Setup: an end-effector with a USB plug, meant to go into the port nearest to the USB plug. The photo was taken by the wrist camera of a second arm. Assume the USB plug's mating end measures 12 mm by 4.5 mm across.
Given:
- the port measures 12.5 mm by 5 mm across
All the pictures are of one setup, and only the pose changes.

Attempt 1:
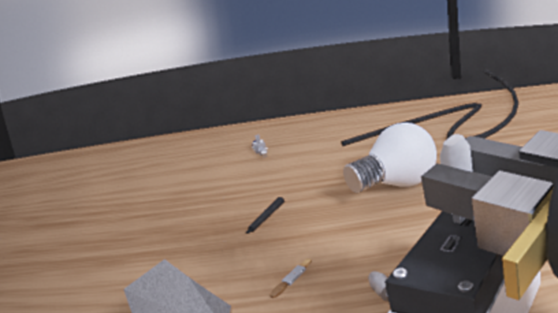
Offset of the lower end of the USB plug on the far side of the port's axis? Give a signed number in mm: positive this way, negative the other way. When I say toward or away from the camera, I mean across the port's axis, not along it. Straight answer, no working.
-2.0
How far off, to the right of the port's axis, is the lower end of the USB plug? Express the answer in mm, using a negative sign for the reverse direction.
-2.3
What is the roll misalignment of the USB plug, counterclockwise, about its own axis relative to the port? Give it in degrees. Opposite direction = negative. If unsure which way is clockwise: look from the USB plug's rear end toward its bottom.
-11
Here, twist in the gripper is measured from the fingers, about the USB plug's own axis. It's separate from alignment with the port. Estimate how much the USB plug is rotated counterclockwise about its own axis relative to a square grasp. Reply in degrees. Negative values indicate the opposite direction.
0
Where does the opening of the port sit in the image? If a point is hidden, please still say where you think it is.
(468, 219)
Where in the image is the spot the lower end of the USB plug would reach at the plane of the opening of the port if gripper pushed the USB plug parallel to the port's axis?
(463, 221)

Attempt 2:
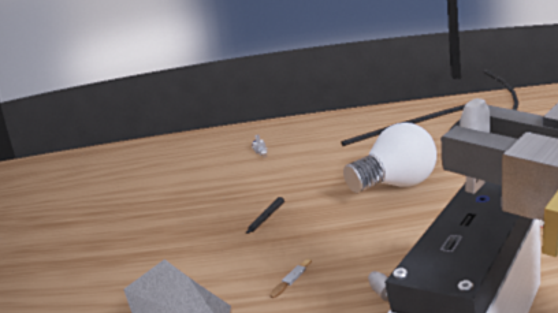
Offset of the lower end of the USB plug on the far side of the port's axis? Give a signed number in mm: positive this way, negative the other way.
-5.0
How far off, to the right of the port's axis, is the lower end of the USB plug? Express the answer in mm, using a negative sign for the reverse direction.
5.0
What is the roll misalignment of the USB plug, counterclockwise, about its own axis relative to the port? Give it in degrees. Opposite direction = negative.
-8
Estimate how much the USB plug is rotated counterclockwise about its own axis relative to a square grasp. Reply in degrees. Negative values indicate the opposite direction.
0
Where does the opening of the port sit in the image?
(468, 219)
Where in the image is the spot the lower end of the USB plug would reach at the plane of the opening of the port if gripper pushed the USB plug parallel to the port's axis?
(478, 223)
